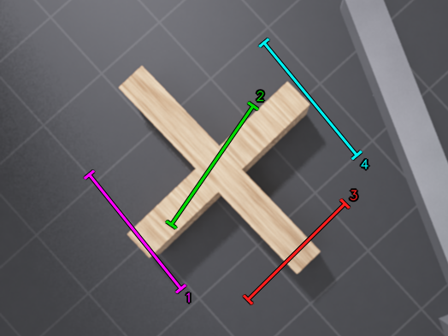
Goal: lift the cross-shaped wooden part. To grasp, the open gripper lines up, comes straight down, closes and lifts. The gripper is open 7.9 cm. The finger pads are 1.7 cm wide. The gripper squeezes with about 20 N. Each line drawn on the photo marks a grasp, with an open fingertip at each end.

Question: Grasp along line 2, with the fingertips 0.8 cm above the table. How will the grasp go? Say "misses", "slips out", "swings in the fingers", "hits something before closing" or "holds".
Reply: hits something before closing
